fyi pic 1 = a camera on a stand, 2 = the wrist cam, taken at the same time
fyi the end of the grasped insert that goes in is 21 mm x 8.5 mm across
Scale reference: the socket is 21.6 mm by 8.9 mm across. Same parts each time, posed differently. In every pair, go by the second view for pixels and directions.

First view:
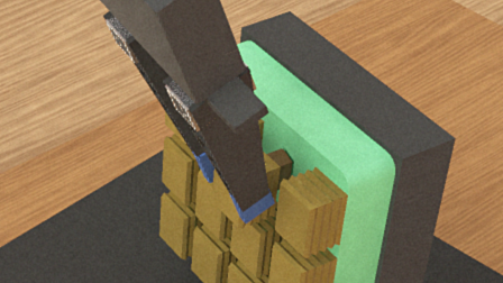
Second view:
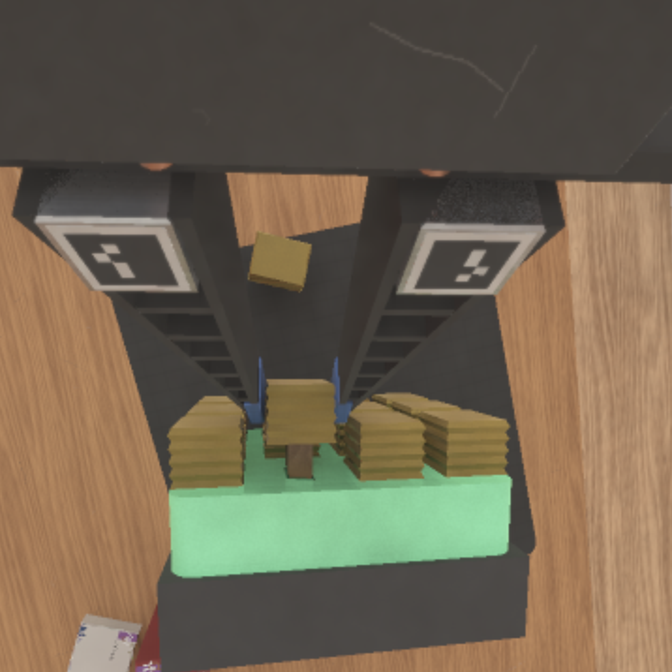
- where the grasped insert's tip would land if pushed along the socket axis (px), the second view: (298, 472)
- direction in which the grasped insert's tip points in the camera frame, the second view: [0.00, 0.99, 0.12]
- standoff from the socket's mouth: 0.0002 m

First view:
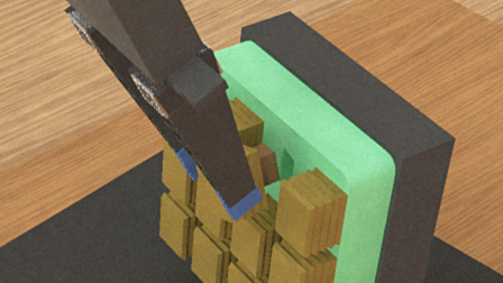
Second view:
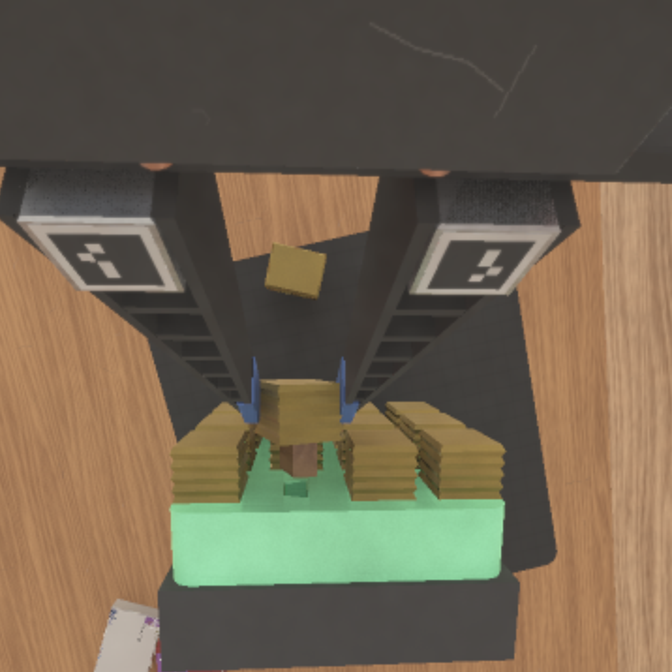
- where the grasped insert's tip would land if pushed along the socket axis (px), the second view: (296, 493)
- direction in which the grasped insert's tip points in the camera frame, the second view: [0.00, 0.99, 0.12]
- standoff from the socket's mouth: 0.0087 m

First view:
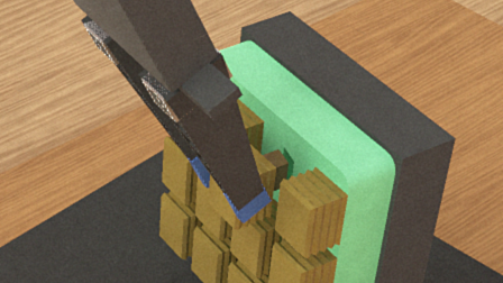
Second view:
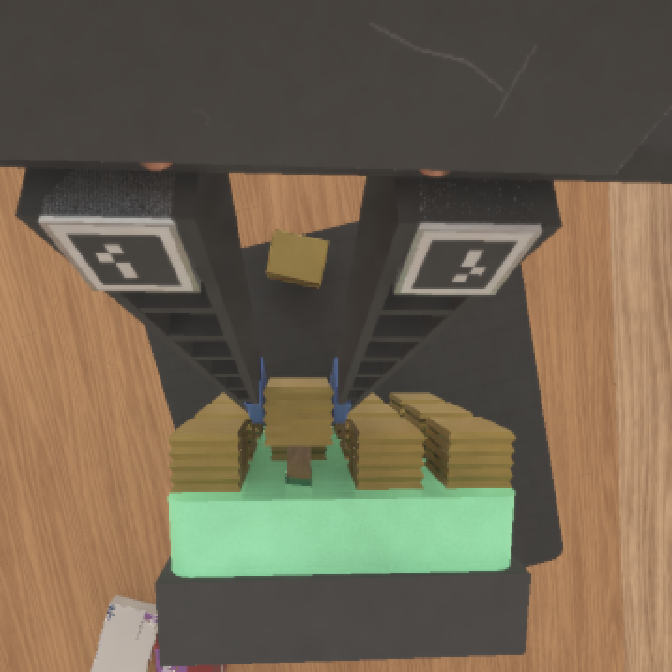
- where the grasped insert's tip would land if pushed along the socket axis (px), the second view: (298, 477)
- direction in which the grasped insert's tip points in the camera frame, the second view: [-0.01, 0.99, 0.16]
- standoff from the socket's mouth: 0.0024 m

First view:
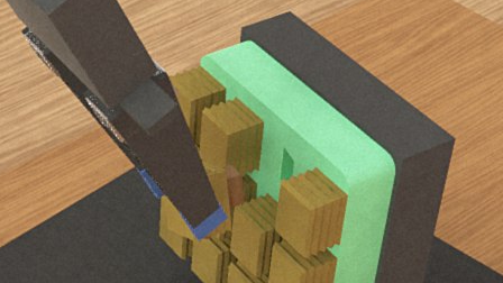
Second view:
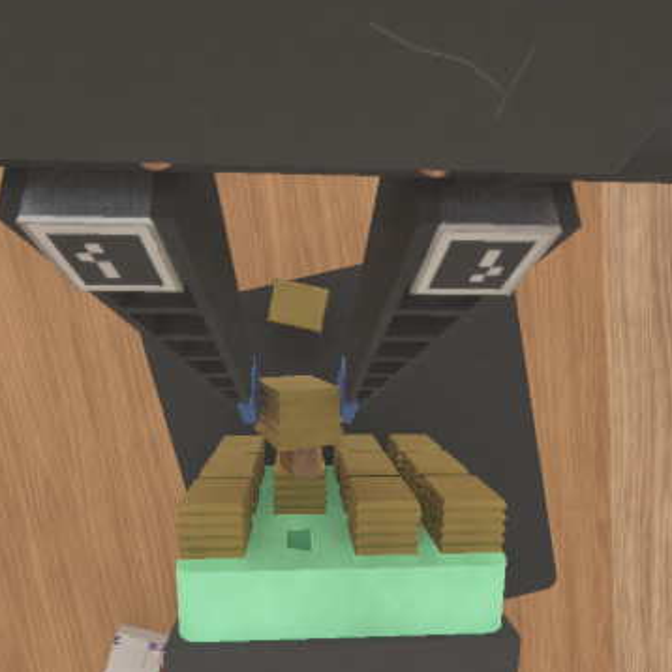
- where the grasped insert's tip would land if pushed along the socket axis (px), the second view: (296, 539)
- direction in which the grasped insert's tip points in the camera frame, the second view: [-0.01, 0.97, 0.23]
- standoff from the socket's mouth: 0.0295 m

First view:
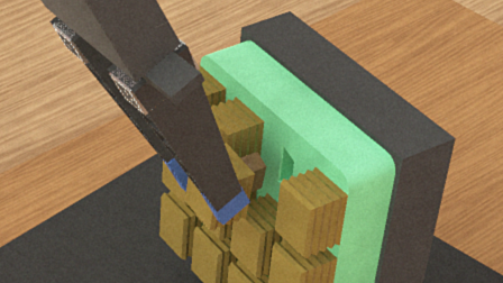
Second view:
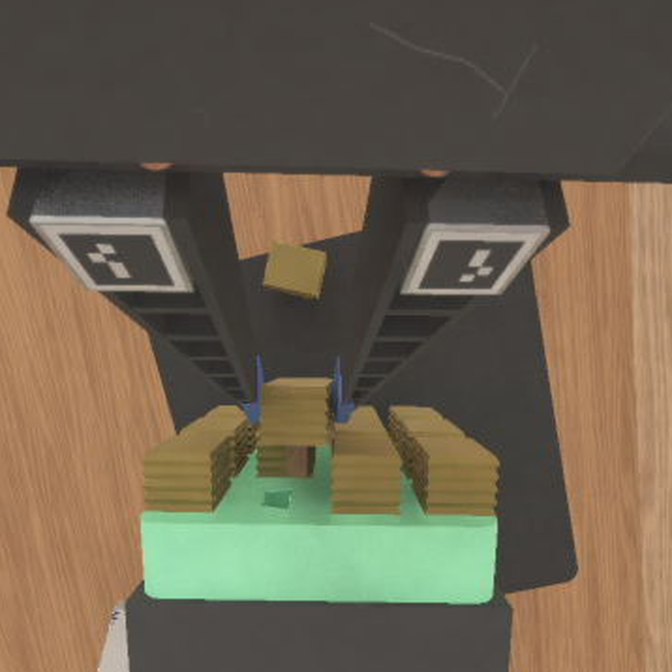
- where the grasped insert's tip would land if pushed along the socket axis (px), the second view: (300, 493)
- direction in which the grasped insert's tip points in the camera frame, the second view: [-0.01, 0.99, 0.16]
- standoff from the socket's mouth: 0.0092 m
